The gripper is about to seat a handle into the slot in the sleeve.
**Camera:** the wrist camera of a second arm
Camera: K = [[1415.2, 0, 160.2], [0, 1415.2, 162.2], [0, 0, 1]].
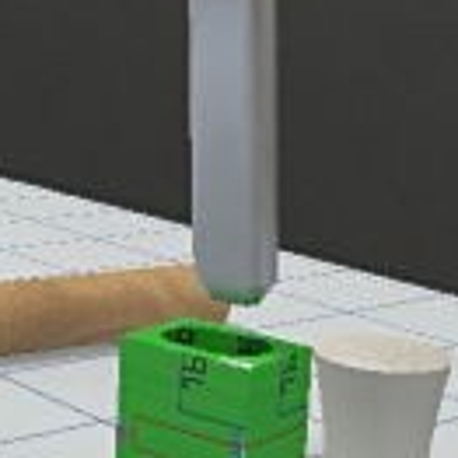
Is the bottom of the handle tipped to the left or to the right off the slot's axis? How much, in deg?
4° right
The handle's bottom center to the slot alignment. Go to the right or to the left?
Left
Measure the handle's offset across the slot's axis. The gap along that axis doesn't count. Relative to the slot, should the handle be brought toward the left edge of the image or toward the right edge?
It should be brought toward the left edge.
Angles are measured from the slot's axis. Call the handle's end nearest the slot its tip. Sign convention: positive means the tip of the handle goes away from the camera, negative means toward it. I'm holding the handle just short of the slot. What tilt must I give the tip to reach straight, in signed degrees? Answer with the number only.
-5
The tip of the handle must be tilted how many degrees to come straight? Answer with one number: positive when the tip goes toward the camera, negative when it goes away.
+5°
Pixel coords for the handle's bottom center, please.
(235, 299)
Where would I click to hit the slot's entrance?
(216, 341)
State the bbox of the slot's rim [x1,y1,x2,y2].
[160, 327, 273, 356]
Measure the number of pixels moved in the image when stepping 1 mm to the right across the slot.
6.2
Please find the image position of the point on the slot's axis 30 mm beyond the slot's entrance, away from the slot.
(226, 157)
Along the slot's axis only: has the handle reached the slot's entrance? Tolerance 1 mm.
No
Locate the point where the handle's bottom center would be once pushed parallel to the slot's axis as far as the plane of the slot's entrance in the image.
(232, 345)
